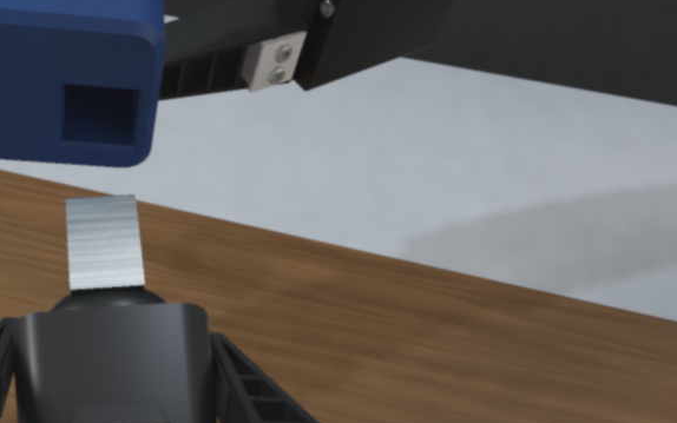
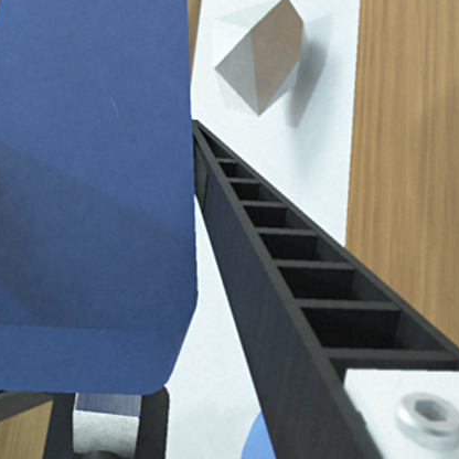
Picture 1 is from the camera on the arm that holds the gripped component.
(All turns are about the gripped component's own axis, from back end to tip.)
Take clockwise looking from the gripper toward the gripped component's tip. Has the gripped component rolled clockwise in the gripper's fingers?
No

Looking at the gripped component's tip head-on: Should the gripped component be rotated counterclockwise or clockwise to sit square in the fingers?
Counterclockwise

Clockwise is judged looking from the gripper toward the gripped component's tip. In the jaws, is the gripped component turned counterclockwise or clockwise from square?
Counterclockwise

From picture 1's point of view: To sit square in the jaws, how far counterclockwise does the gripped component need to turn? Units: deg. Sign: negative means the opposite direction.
-5
